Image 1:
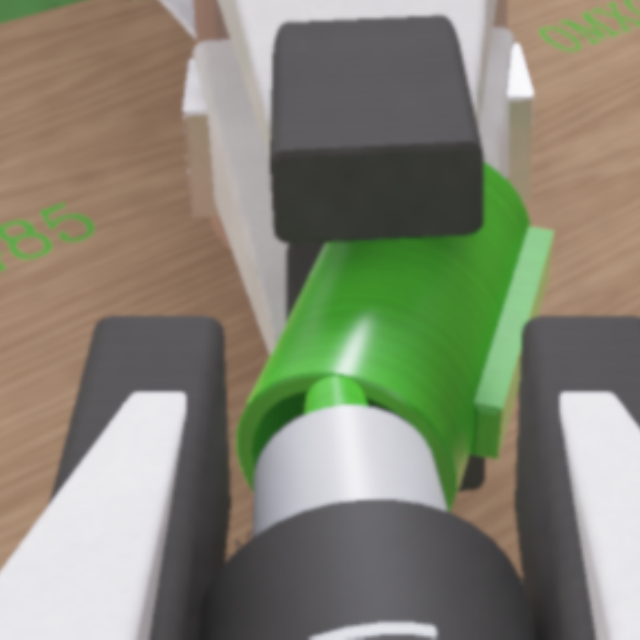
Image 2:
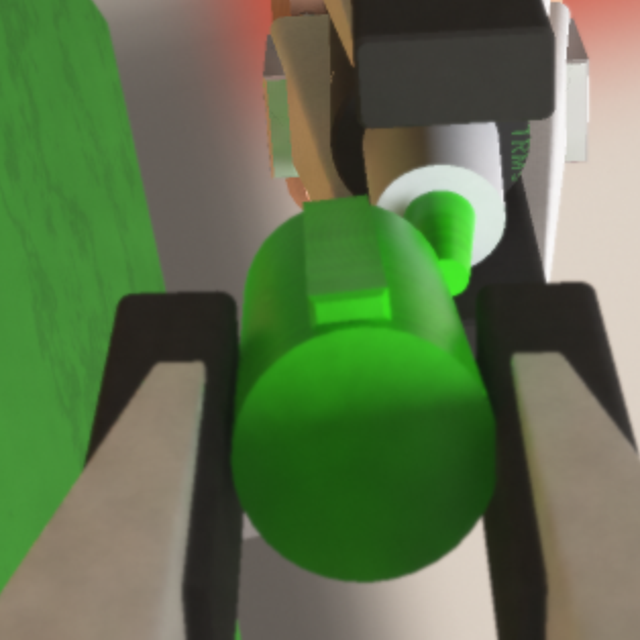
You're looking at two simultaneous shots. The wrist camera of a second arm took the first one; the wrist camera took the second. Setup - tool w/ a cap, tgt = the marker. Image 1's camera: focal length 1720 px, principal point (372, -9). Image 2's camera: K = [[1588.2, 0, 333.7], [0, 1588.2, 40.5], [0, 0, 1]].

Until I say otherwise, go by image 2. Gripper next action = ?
Swing the cap's back end 3° to the left and 20° away from the viewer, pivoting on its leading end. Shift the cap 10 mm to the right and 1 mm away from the viewer. Then guide it straight on.
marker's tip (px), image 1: (334, 400)
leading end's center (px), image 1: (343, 467)
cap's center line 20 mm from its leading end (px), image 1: (399, 325)
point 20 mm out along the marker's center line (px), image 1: (318, 264)
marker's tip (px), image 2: (445, 278)
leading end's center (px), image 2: (345, 299)
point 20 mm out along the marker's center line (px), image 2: (461, 417)
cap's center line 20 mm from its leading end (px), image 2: (354, 373)
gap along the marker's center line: 4 mm
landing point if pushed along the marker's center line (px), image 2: (344, 275)
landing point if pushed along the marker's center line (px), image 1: (347, 497)
